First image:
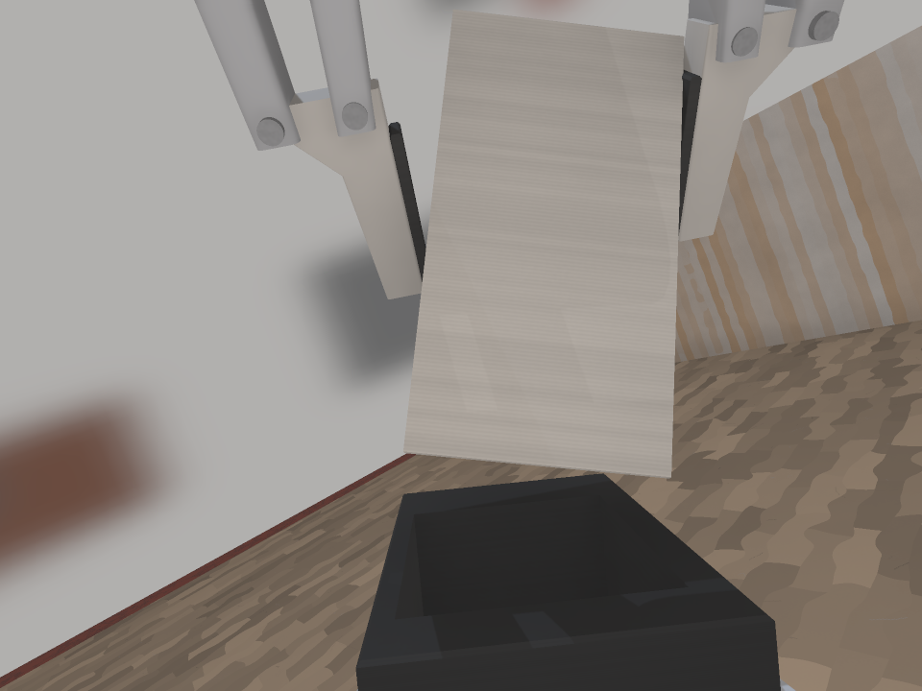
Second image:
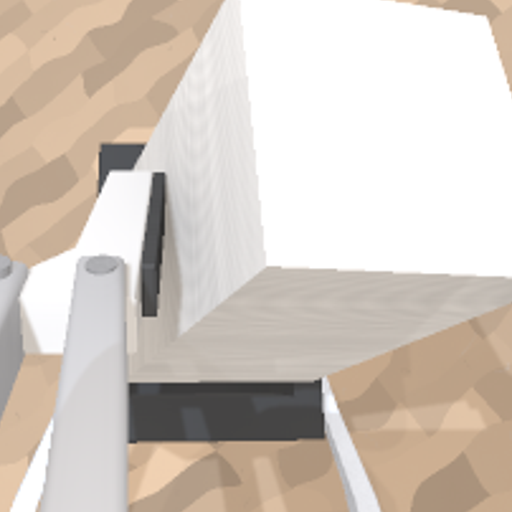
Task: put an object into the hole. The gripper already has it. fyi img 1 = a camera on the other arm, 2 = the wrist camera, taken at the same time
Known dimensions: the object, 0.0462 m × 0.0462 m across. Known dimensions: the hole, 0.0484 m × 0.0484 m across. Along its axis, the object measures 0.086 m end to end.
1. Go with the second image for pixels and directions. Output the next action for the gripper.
Tilt the object's tail end 11° to the left and 10° toward the bottom of the picture, pivoting on its tip. Shift the object 1 mm to the left and 3 mm toward the bottom of the picture. Then slide it straight in.
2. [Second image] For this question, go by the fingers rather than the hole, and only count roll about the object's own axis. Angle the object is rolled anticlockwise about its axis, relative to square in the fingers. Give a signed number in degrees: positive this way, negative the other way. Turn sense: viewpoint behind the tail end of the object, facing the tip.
3
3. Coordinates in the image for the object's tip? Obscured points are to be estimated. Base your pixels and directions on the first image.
(517, 457)
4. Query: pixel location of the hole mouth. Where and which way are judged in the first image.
(520, 542)
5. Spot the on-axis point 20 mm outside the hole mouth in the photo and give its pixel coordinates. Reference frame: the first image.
(512, 448)
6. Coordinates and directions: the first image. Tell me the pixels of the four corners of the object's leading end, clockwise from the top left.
(403, 453), (416, 443), (591, 460), (671, 478)
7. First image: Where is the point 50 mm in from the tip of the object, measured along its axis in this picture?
(534, 237)
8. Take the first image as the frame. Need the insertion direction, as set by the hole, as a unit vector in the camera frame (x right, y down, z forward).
[0.09, 1.00, 0.02]
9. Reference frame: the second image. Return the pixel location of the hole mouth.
(201, 299)
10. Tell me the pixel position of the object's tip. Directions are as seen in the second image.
(214, 282)
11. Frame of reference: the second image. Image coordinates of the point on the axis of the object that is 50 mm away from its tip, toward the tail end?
(296, 208)
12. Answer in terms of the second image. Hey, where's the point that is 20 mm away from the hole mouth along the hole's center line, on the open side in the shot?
(210, 292)
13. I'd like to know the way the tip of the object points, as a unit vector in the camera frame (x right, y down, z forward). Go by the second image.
[-0.29, 0.50, 0.82]
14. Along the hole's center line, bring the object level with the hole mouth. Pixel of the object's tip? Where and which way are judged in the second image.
(205, 289)
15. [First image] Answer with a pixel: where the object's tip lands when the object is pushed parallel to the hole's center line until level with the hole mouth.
(525, 537)
